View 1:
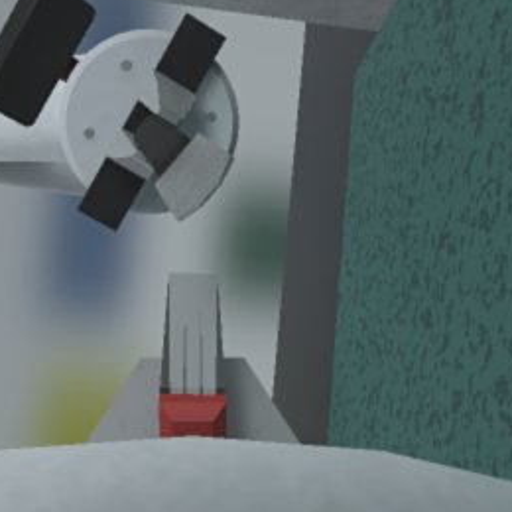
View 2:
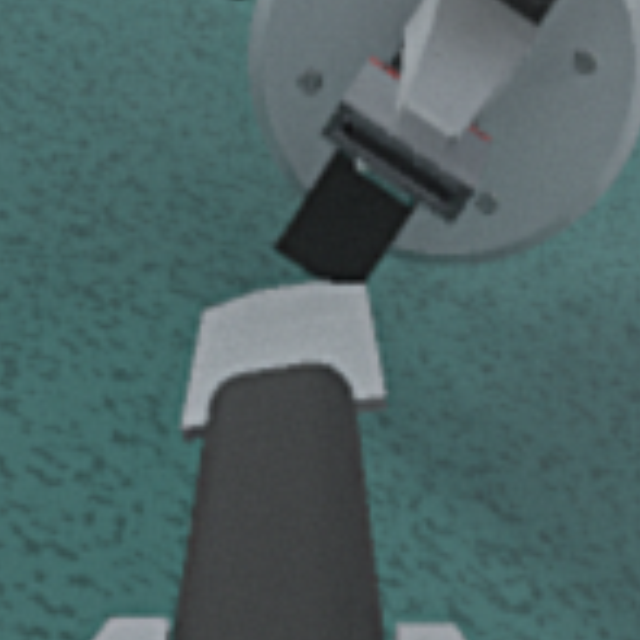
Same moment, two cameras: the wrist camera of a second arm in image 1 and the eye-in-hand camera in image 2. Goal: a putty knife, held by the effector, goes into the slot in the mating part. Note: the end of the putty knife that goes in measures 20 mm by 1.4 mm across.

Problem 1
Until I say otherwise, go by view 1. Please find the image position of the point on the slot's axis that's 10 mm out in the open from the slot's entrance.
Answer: (192, 323)
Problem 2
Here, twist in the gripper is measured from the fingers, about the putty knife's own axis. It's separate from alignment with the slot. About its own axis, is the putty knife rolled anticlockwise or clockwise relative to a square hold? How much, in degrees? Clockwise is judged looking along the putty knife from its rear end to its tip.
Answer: 11 degrees anticlockwise
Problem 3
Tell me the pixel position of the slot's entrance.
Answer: (192, 349)
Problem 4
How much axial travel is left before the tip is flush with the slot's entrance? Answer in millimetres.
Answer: 69 mm
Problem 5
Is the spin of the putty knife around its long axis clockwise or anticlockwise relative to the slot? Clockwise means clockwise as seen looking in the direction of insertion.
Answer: Anticlockwise
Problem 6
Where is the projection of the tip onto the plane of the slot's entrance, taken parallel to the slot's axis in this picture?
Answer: (218, 318)
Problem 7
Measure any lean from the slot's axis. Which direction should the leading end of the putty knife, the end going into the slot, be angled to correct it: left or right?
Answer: left
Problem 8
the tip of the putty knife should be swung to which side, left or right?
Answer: left
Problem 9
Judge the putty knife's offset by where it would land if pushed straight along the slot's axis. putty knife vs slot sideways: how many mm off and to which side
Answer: 4 mm, right
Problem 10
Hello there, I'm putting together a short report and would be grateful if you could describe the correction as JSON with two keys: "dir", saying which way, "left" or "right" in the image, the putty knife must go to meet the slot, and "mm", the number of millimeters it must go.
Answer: {"dir": "left", "mm": 4}
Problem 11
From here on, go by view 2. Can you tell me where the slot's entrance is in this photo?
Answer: (397, 163)
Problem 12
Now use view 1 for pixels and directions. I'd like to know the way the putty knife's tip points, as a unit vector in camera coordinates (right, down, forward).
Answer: [0.15, 0.30, -0.94]
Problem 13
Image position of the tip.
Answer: (210, 194)
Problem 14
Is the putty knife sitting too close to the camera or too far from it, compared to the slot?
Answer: Too close
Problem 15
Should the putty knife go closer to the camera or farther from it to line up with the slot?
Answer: Farther
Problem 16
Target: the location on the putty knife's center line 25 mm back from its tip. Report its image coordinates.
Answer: (194, 177)
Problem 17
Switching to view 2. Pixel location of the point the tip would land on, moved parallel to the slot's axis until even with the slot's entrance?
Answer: (355, 165)
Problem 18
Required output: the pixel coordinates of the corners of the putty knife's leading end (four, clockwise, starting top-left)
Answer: (258, 291), (312, 282), (313, 288), (259, 297)
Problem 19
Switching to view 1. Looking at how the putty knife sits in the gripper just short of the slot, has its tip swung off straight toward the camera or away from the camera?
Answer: Its tip has swung 5° toward the camera.
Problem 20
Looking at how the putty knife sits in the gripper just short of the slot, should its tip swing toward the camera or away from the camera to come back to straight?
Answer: Its tip should swing 5° away from the camera.
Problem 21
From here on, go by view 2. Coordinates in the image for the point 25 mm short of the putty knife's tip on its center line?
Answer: (285, 337)
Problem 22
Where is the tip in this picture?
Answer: (285, 290)
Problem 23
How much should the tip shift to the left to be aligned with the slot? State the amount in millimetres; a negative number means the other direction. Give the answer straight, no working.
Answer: -7
